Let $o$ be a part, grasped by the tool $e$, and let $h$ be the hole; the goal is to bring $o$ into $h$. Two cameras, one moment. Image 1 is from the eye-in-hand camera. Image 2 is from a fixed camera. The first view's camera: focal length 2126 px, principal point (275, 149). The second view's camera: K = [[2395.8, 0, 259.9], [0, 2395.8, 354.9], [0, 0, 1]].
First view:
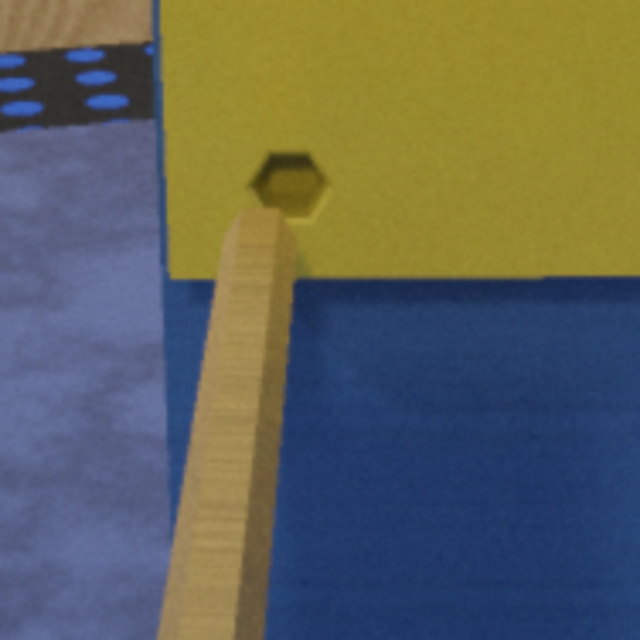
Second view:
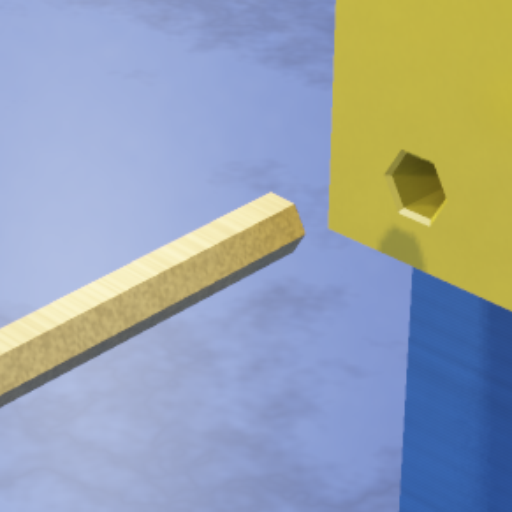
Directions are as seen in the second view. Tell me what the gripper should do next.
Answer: Swing the part's back end 2.1° closer to the camera, pivoting on its tip. Move the part 2.7 mm down in the image. Then push it straight in.
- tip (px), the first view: (260, 235)
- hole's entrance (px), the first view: (289, 188)
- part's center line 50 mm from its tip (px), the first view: (219, 570)
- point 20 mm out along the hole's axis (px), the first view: (285, 274)
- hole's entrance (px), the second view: (415, 187)
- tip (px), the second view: (284, 220)
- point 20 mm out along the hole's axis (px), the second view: (272, 260)
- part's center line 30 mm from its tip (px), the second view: (36, 349)
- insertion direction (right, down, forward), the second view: [0.69, -0.37, 0.63]
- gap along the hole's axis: 16.3 mm
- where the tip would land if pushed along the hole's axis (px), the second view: (400, 163)
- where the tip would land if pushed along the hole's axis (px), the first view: (266, 168)
